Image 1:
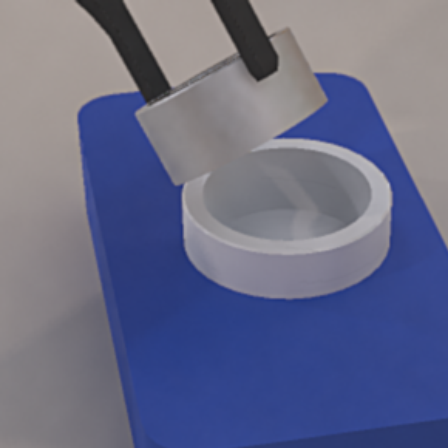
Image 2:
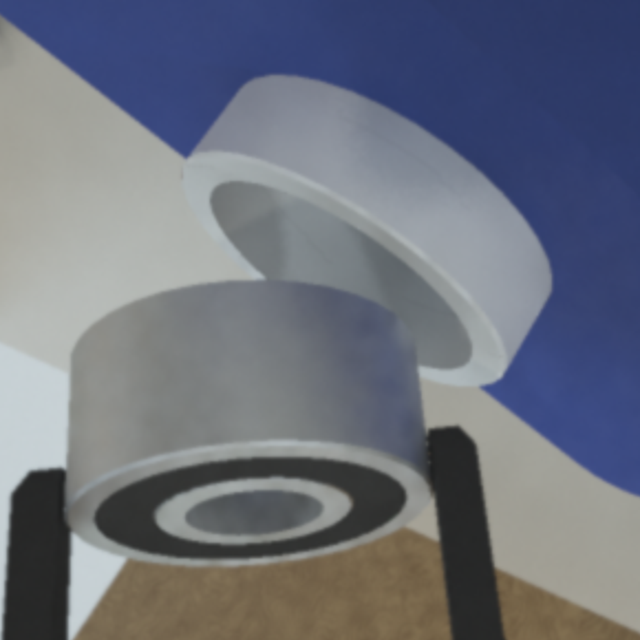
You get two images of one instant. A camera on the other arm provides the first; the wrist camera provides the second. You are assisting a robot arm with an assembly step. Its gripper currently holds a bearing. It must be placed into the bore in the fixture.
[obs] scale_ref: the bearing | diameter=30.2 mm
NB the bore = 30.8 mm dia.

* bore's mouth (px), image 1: x=286, y=192
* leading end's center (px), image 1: x=250, y=141
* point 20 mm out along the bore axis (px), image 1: x=286, y=94
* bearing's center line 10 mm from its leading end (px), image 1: x=222, y=89
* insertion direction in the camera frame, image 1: [0.00, 0.75, 0.66]
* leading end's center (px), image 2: x=248, y=366
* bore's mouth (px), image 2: x=339, y=281
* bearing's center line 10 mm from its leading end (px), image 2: x=253, y=470
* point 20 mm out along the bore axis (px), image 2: x=228, y=448
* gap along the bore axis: 14.0 mm
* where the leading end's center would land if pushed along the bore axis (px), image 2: x=331, y=244
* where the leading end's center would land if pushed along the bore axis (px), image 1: x=251, y=210
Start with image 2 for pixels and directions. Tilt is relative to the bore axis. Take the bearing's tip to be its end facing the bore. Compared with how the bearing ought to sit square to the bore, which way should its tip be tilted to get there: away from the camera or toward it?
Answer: Toward it
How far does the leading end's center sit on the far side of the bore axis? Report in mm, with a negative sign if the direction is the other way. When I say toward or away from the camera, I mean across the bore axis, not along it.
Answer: -8.2
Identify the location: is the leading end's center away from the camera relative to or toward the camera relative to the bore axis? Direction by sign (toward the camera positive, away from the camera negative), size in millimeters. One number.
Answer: 8.2
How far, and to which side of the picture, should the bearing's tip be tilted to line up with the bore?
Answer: 32° to the right
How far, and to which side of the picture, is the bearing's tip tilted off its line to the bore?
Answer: 32° to the left
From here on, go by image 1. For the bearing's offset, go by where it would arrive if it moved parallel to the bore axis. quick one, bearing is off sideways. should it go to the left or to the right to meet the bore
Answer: to the right
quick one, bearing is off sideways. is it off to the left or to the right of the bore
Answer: to the left
